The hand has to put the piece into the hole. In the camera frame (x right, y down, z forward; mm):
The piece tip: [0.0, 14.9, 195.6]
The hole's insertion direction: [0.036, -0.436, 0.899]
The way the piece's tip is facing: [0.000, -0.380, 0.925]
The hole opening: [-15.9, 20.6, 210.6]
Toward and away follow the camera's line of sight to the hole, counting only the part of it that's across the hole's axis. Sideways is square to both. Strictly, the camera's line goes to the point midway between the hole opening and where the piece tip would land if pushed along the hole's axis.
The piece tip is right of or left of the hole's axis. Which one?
Right
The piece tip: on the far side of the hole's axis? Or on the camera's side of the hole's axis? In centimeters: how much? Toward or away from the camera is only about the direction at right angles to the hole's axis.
Camera's side, 1.38 cm
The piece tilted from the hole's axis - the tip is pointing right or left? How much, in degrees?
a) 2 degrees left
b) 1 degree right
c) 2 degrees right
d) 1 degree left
a
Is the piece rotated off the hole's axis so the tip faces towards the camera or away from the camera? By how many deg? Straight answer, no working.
Away, 4 degrees
